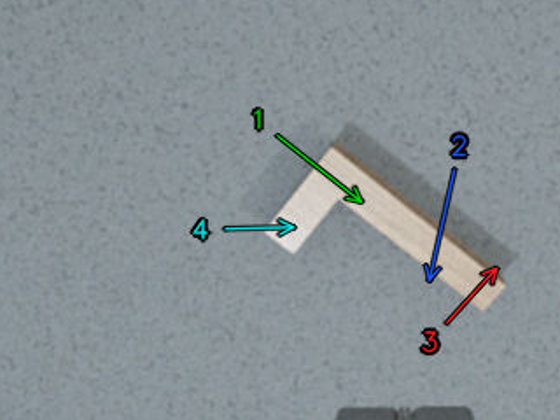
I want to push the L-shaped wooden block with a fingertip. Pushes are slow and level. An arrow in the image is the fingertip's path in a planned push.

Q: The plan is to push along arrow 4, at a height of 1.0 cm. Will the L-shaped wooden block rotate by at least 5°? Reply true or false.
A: false
